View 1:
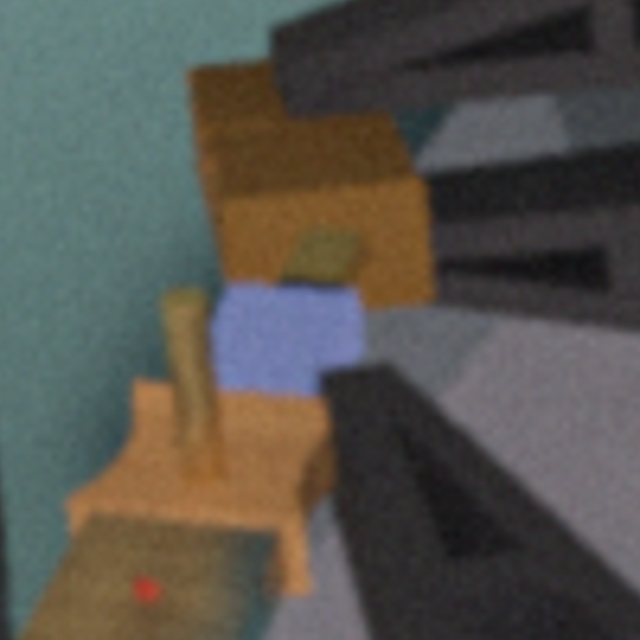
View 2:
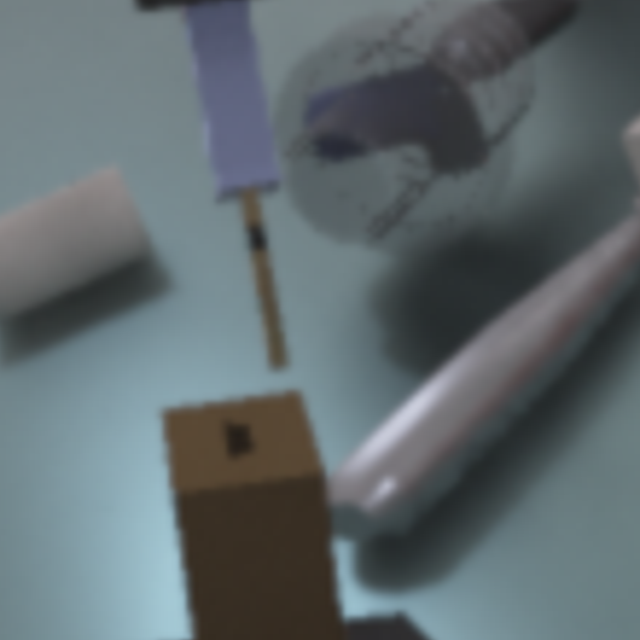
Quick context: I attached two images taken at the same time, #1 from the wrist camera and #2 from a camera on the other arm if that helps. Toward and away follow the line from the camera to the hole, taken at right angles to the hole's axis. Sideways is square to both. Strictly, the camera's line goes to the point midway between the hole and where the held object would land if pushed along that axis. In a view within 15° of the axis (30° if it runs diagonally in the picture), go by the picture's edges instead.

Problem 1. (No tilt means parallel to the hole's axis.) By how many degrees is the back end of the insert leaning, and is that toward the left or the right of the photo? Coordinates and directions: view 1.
21°, toward the left.
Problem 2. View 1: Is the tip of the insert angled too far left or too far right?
Too far right
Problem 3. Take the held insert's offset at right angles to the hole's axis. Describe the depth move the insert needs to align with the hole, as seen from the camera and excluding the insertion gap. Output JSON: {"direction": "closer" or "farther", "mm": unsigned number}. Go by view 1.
{"direction": "farther", "mm": 2.6}
